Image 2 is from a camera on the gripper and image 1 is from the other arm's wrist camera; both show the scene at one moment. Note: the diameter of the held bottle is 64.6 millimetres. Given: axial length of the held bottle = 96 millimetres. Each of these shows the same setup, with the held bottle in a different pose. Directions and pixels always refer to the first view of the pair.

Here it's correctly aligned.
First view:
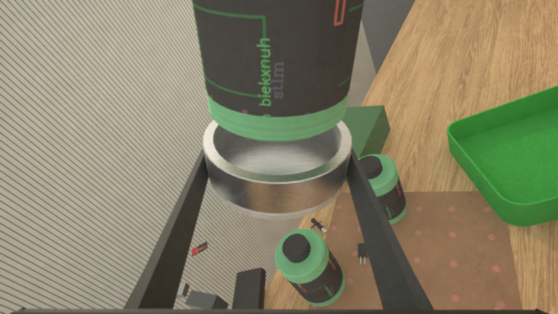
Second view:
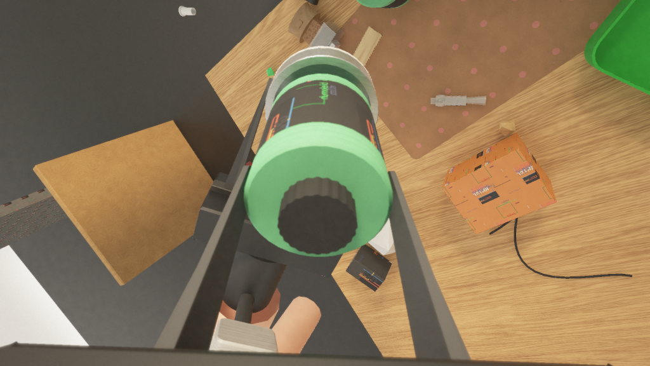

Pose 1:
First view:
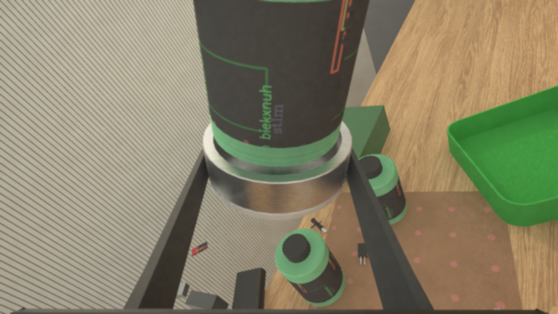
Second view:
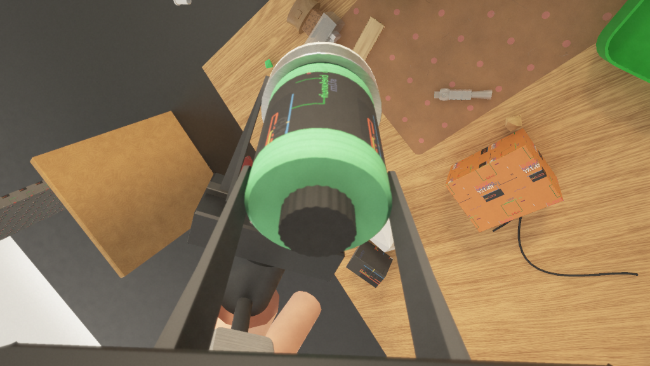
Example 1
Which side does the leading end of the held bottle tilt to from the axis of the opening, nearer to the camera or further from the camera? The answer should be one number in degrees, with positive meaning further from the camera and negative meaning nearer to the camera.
5.0

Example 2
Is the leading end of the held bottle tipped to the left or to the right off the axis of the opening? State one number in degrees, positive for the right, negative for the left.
-1.9

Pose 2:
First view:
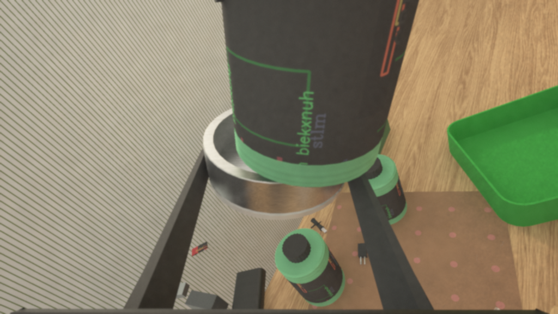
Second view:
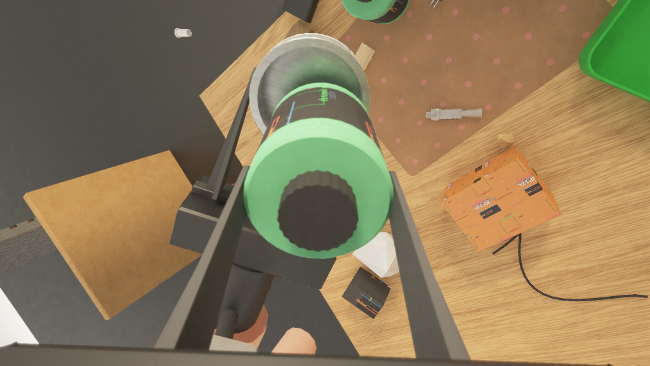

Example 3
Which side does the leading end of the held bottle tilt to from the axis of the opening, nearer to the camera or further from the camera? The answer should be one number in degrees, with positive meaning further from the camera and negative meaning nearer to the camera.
0.0

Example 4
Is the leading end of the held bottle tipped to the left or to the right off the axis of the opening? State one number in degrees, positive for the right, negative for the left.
0.0

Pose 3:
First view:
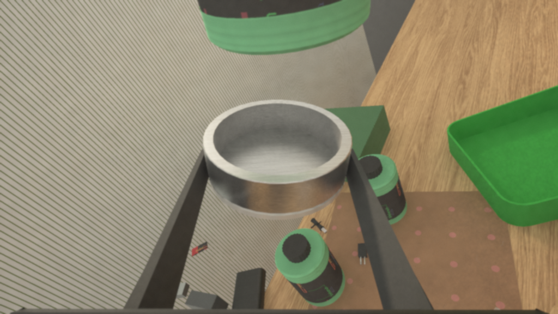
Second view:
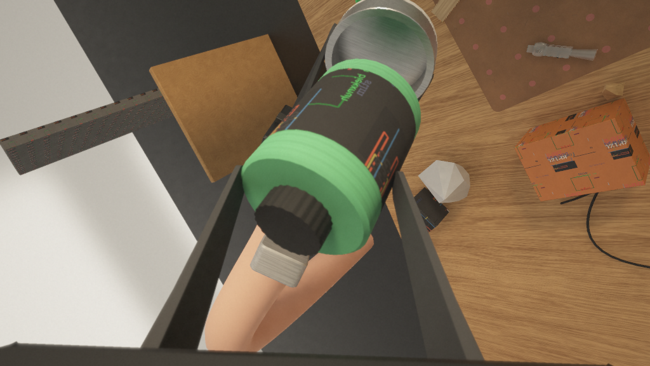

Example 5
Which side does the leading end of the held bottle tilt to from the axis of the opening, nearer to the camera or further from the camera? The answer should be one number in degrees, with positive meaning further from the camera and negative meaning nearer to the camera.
3.6

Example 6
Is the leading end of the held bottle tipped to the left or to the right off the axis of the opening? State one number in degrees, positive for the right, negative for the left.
8.0

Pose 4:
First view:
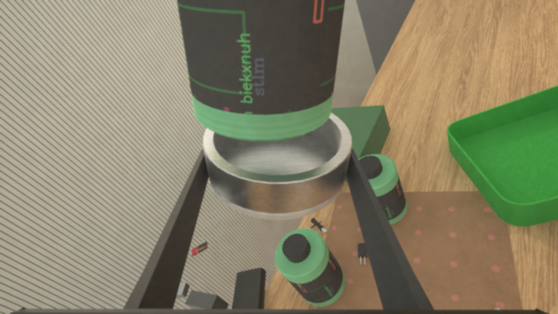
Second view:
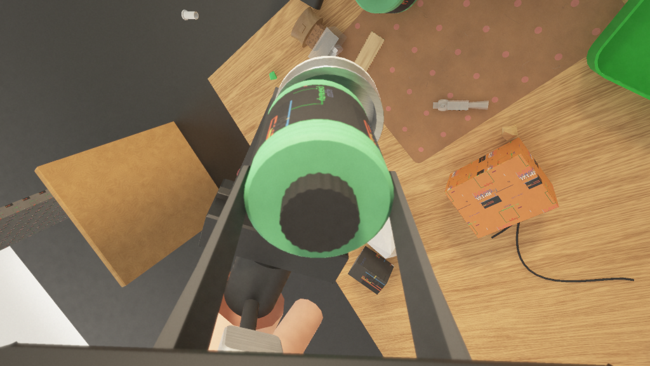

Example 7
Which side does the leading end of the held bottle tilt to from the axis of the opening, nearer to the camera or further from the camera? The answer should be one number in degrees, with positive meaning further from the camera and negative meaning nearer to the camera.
-4.3

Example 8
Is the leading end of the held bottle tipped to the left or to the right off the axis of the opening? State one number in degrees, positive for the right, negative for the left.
-0.8
